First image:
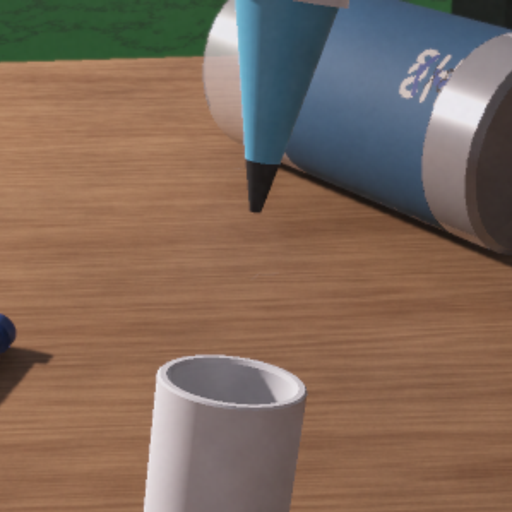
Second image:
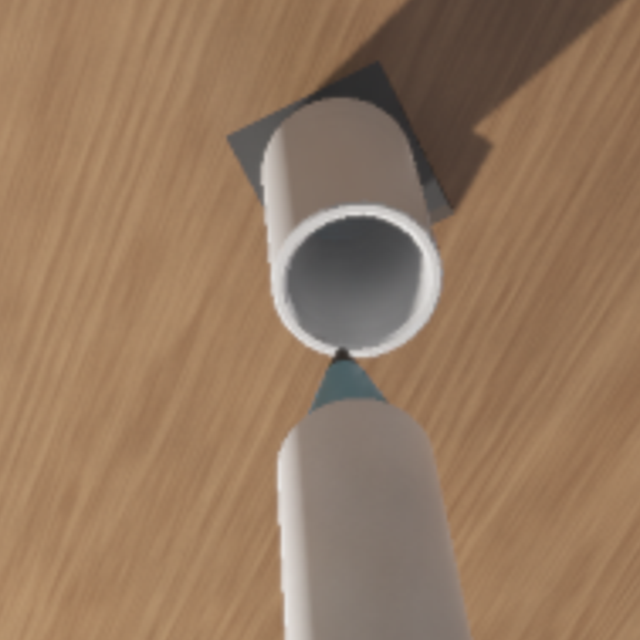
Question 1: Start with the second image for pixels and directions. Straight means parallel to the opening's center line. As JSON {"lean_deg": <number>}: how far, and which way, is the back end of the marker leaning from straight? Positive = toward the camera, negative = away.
{"lean_deg": 2}
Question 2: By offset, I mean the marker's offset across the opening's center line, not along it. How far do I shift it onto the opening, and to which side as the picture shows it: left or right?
3.8 mm to the right
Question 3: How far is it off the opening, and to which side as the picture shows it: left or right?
3.8 mm to the left
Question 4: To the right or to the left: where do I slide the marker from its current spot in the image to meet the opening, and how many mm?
To the right, 3.8 mm
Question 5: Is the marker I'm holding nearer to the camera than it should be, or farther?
It's nearer than it should be.
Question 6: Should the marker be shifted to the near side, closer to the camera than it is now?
No
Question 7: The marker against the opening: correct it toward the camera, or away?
away
